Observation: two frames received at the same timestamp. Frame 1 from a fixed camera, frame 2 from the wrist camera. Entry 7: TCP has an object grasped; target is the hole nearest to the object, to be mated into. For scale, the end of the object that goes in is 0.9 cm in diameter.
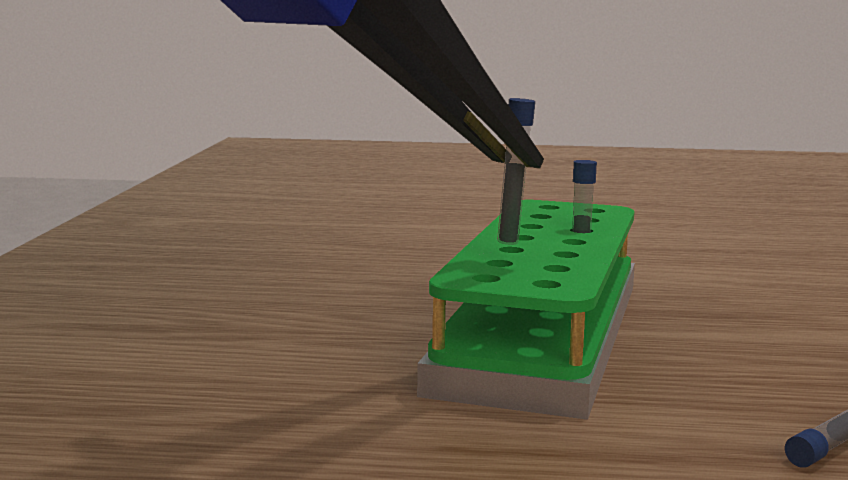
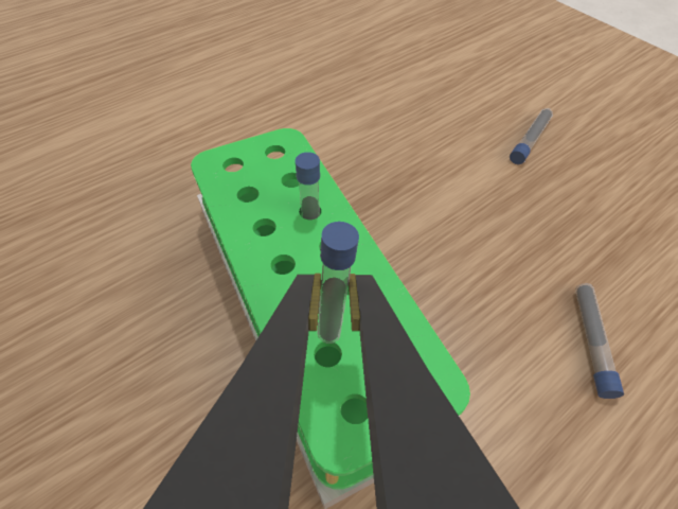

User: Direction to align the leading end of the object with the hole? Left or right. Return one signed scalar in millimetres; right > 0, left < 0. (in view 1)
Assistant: -3.0
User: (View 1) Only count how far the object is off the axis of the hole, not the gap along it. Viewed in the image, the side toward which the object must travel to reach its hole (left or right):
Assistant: Left
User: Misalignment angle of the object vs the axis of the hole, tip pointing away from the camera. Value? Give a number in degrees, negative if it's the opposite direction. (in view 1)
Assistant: 1
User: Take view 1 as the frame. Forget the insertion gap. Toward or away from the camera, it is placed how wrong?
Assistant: Too far away from the camera
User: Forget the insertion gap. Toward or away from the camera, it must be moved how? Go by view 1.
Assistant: Toward the camera
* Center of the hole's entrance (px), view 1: (499,263)
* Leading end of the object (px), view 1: (507,242)
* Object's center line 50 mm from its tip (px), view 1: (519,123)
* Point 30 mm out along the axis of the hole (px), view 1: (502,192)
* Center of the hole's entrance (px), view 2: (327,353)
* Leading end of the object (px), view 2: (328,334)
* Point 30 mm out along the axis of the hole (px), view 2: (327,317)
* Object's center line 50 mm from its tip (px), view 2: (338,255)
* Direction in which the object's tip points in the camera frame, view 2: [-0.07, 0.61, 0.79]
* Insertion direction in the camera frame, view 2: [-0.01, 0.59, 0.81]
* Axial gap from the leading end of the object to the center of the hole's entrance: 8.3 mm
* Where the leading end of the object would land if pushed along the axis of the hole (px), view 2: (328,343)
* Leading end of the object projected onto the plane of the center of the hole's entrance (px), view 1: (506,261)
